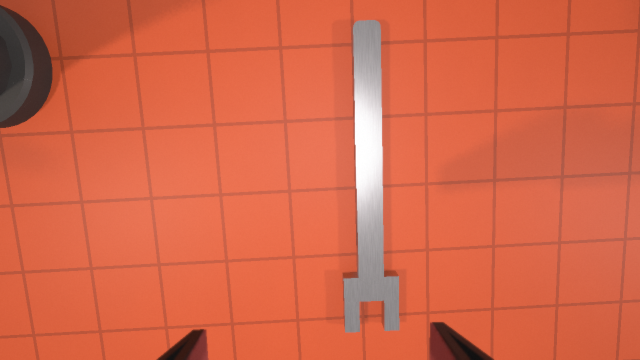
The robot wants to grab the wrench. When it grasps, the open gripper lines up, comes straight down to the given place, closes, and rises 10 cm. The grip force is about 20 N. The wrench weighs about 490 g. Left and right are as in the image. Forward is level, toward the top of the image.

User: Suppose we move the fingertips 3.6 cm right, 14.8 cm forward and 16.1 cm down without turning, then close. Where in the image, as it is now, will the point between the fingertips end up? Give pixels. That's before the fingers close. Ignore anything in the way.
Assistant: [365, 24]

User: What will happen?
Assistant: It swings in the fingers, since they grip too far from its center of mass.
